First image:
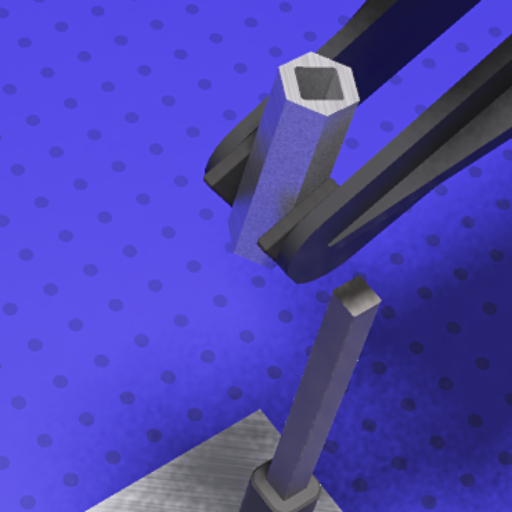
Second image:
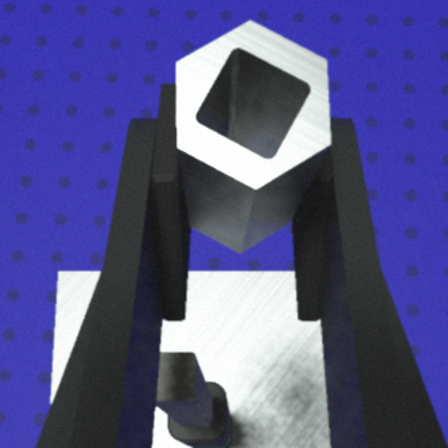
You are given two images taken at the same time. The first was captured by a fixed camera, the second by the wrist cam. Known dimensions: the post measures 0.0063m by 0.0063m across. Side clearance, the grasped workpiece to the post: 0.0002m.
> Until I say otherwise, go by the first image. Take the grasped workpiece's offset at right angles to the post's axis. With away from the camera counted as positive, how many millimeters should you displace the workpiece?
9.3 mm
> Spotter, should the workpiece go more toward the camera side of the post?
No
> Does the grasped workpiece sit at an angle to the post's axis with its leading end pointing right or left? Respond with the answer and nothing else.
Left
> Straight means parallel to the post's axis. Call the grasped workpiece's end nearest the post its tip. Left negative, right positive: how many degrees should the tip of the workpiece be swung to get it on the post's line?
2°
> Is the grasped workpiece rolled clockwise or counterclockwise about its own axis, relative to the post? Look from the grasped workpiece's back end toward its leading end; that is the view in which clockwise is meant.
Clockwise
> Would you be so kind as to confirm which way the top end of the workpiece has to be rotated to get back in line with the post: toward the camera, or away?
Toward
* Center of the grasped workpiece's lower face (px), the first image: (263, 238)
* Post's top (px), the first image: (356, 295)
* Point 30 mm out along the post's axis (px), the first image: (394, 197)
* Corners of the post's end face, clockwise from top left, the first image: (331, 290), (359, 274), (382, 301), (354, 317)
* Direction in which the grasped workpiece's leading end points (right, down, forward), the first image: [-0.15, 0.62, 0.77]
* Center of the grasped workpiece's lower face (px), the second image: (238, 197)
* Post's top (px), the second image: (171, 376)
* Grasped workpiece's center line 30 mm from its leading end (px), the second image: (249, 129)
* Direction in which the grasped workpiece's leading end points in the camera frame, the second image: [-0.03, 0.19, 0.98]
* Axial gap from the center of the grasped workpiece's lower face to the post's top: 2.07 cm
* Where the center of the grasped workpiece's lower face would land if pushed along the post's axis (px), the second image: (239, 241)
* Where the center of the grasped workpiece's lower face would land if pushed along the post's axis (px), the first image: (244, 305)
